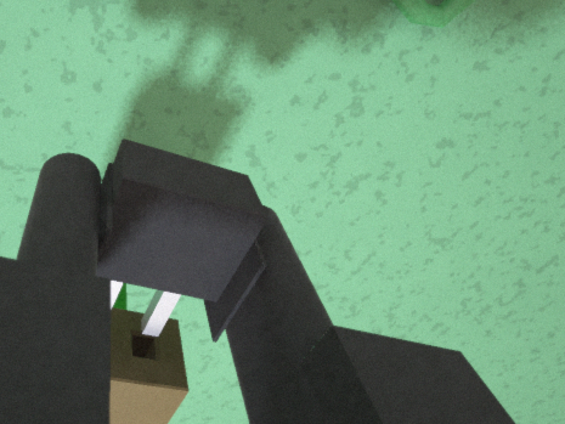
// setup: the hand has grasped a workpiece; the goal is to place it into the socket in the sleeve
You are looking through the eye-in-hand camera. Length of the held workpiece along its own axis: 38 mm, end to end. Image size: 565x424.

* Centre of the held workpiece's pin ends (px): [122, 323]
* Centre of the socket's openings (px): [118, 340]
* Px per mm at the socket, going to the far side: 3.7
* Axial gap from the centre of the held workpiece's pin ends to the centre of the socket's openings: 5 mm
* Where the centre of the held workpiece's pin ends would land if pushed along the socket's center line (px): [114, 339]
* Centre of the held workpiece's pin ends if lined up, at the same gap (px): [126, 324]
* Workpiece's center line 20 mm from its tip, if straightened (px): [155, 254]
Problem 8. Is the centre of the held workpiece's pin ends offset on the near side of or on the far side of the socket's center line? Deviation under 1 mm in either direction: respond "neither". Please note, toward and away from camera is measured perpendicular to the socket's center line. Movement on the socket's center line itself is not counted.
neither
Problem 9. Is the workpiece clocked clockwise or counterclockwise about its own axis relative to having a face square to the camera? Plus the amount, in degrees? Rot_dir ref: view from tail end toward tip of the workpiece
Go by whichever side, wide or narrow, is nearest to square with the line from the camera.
21.2° counterclockwise
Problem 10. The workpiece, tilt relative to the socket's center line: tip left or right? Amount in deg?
0.2° left
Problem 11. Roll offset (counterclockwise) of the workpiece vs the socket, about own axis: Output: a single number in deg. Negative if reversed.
0.0
